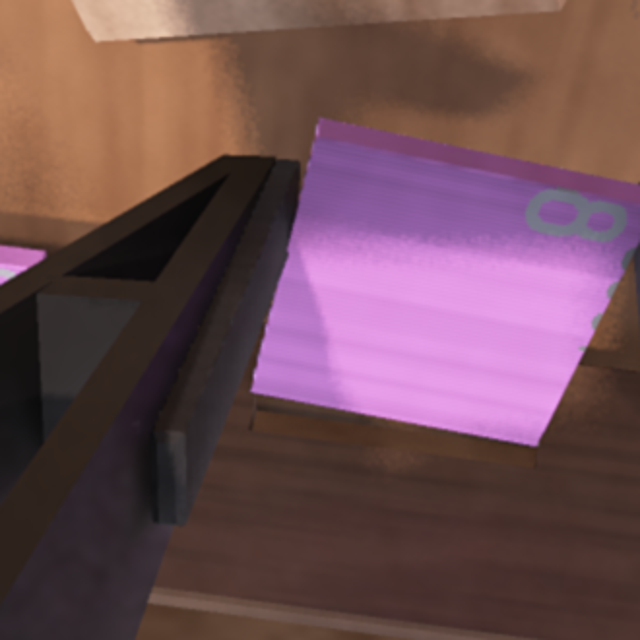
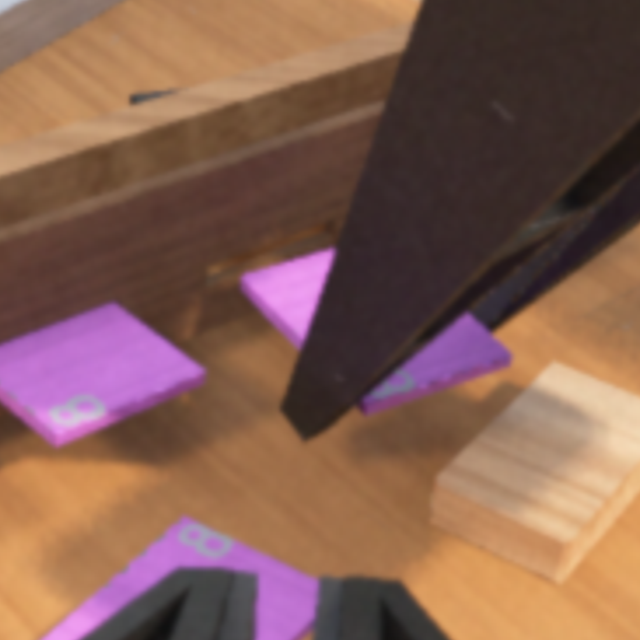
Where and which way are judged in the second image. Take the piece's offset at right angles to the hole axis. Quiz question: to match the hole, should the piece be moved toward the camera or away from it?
Away from it
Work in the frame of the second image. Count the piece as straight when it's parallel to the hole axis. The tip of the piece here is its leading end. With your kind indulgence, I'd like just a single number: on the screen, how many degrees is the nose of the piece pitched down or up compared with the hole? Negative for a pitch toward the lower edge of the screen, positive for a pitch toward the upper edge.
+8°
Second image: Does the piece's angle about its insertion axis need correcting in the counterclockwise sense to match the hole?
No.
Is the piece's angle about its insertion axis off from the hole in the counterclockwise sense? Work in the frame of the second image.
Yes.
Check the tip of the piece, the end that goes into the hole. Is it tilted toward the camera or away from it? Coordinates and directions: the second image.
Away from it
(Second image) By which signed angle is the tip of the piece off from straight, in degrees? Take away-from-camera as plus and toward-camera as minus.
+6°
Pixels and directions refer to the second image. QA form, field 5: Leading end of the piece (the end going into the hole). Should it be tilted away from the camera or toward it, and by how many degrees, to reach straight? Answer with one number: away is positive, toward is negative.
-6°
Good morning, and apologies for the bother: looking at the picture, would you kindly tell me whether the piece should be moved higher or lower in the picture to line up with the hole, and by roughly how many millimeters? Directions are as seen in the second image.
Lower, by 2.0 mm
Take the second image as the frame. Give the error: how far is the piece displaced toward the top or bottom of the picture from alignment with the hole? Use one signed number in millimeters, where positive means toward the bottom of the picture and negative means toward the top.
-2.0 mm
